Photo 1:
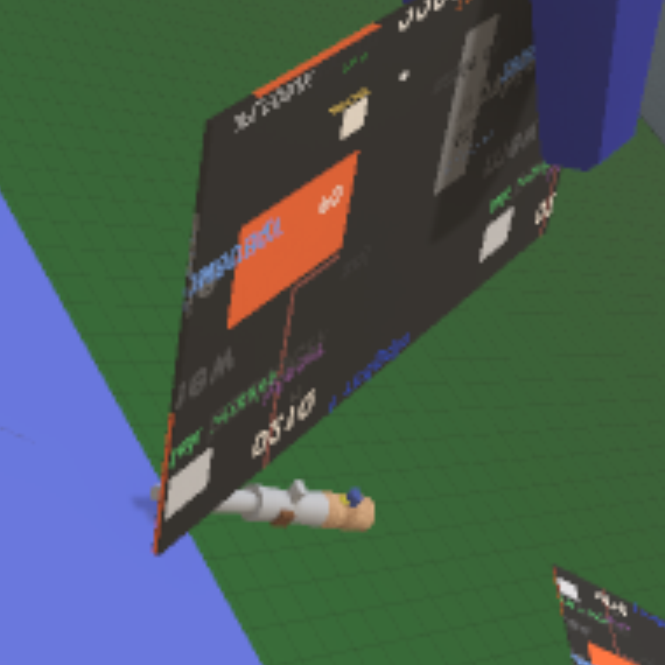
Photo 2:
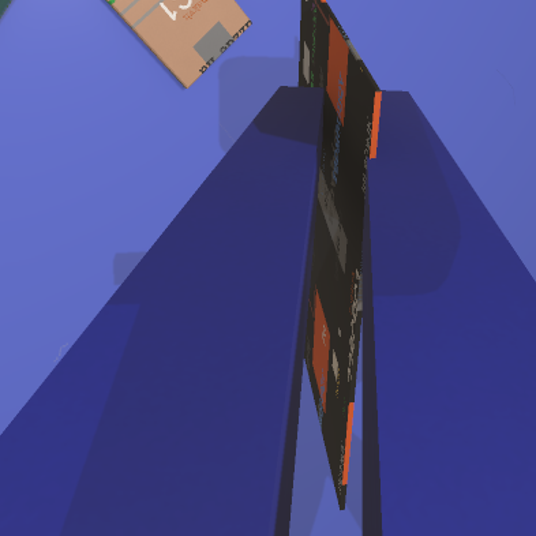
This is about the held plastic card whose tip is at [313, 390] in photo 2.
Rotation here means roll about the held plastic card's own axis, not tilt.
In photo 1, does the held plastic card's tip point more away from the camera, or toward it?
Toward

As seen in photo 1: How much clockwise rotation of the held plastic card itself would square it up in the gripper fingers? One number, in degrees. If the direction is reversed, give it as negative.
-14
